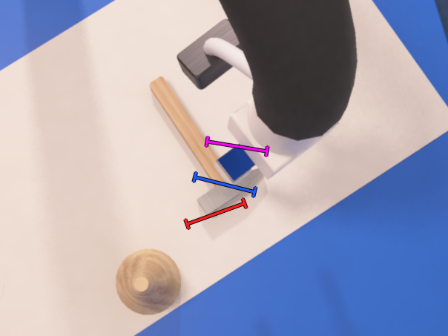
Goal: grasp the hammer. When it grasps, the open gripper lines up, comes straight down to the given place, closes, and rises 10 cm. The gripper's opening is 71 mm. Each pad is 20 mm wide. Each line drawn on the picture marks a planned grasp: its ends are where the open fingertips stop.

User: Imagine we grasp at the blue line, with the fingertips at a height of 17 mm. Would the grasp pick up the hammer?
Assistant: Yes.
